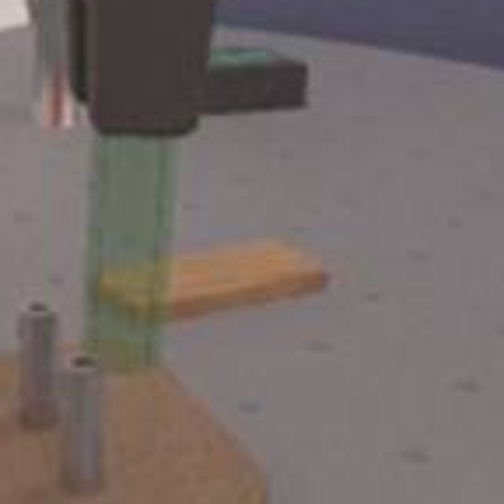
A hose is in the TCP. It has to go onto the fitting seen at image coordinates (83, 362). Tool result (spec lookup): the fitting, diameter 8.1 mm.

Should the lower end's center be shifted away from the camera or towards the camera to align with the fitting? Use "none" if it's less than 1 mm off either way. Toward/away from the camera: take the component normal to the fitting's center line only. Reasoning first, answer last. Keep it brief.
Lower end at (121, 357), fitting at (83, 362)
Gap along the axis ≈ 4.0 mm
Pushed straight on, it lands at (121, 381)
Its miss has a component of 18.1 px towards the camera
Scale that way ≈ 2.79 px/mm
Offset = 18.1 / 2.79 = 6.5 mm
So: away
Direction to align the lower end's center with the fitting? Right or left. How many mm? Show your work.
Lower end at (121, 357), fitting at (83, 362)
Gap along the axis ≈ 4.0 mm
Pushed straight on, it lands at (121, 381)
Its miss has a component of 38.0 px right
Scale that way ≈ 6.36 px/mm
Offset = 38.0 / 6.36 = 6.0 mm
So: left, 6.0 mm
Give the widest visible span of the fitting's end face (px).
39 px
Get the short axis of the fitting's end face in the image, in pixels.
17 px
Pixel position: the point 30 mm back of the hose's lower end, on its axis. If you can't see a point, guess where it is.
(133, 170)
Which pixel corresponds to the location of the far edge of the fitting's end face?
(83, 354)
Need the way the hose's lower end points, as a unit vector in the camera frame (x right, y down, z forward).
[-0.04, 0.86, 0.51]
